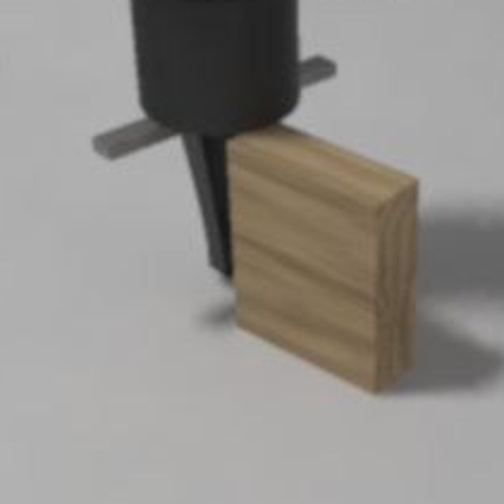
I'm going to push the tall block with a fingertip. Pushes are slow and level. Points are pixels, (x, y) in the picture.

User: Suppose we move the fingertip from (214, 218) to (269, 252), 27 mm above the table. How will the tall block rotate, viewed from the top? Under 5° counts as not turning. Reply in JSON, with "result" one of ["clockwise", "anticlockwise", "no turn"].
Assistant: {"result": "no turn"}
